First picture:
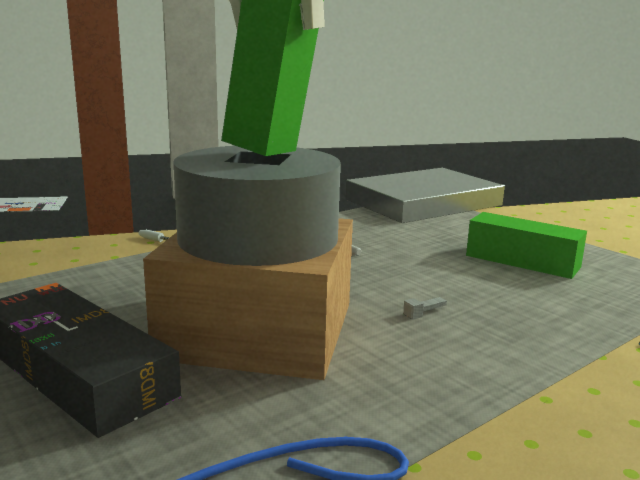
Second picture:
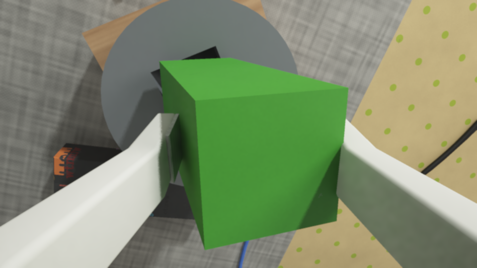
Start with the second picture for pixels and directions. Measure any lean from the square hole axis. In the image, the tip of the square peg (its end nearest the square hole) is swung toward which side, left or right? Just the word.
left
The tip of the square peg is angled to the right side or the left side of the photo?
It is angled to the left side.
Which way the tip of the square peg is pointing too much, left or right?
It points too much to the left.
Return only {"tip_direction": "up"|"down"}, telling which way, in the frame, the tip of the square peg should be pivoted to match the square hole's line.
{"tip_direction": "up"}
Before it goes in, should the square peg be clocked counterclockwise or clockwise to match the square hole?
counterclockwise
